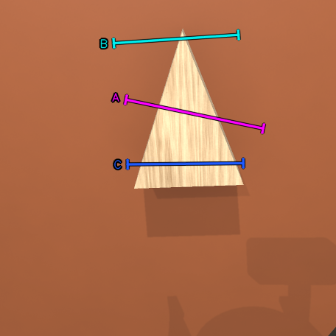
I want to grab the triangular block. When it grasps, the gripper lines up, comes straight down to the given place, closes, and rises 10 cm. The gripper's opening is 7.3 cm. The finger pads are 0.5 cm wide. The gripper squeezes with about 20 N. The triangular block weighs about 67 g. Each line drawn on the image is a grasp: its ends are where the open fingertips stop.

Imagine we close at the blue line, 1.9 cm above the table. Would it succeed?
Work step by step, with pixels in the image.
Open fingertips: (127, 164) and (243, 163)
Way in: clear.
The fingers overlap it by 2.2 cm from their tips.
Width at the pads: 6.0 cm
Once gripped, the pads press on it about 20° from head-on.
Weight: about 67 g
Center of mass: (186, 129), 2.3 cm horizontally from the middle of where it's gripped
The pads can hold that.
Answer: Yes
